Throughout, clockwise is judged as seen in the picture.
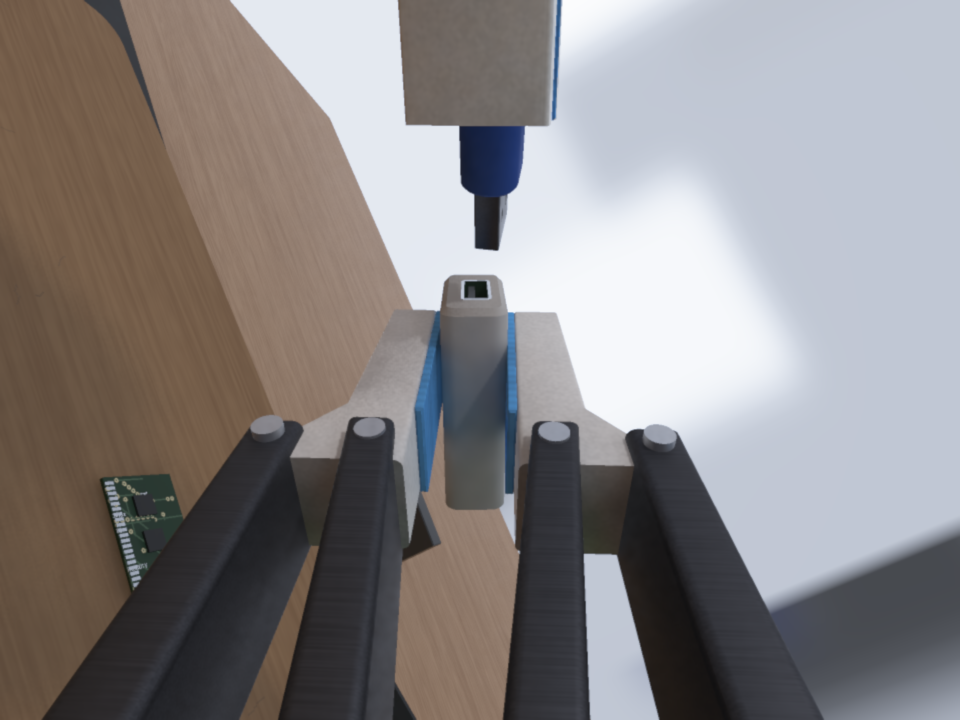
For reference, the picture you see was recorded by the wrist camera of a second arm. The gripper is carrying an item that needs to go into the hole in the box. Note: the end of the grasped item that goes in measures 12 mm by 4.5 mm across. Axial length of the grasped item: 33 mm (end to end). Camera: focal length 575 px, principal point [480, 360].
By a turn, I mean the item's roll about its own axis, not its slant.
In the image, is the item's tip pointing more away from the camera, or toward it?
Away
